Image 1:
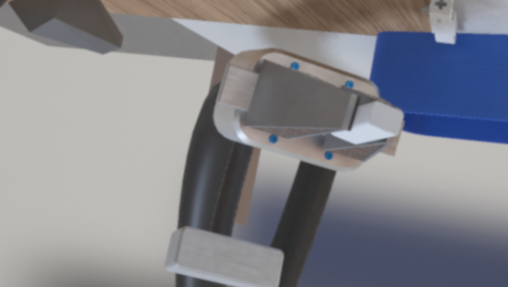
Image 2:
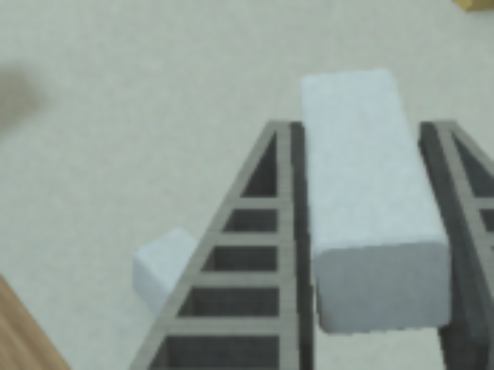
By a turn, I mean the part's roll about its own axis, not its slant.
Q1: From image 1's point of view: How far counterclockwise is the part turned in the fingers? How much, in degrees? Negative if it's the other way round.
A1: -4.7

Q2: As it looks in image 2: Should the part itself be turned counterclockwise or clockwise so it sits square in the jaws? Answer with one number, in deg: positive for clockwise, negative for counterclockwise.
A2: 4.7

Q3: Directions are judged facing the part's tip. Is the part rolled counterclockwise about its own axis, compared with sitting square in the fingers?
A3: no

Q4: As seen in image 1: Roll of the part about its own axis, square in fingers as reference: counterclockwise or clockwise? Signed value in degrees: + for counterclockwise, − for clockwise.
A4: -4.7
